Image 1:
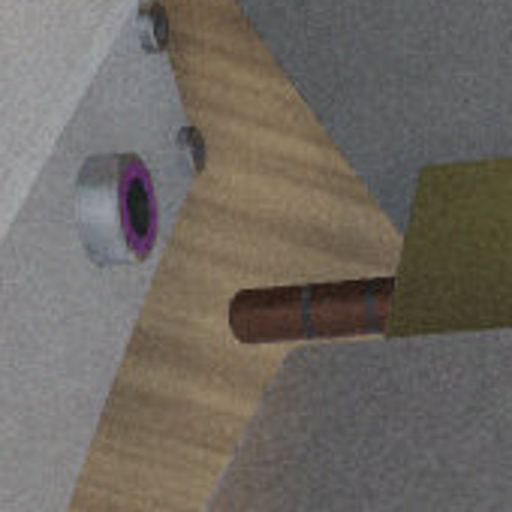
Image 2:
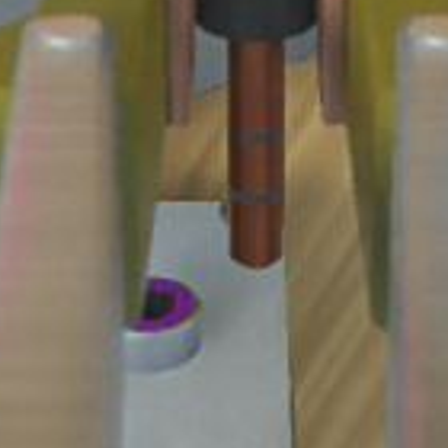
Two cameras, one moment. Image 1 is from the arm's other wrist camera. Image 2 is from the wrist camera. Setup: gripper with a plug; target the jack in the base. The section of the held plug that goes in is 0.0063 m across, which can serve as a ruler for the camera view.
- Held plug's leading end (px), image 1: (235, 317)
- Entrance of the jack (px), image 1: (138, 207)
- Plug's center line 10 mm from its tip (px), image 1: (317, 311)
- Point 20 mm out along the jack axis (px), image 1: (302, 191)
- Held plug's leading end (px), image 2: (256, 259)
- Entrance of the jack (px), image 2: (148, 304)
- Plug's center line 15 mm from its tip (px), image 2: (256, 141)
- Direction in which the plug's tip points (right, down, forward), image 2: [0.00, 0.94, 0.34]
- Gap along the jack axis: 9.4 mm
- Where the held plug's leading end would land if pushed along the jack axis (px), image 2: (256, 329)
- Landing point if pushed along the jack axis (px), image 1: (160, 323)
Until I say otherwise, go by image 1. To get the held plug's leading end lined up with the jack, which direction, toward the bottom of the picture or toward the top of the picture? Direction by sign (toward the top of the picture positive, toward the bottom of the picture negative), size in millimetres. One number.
13.4
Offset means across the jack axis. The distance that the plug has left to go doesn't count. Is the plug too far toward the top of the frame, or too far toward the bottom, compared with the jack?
Too far toward the bottom
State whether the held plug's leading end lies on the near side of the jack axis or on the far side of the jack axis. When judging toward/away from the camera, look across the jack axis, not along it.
Far side
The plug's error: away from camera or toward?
Away from the camera.
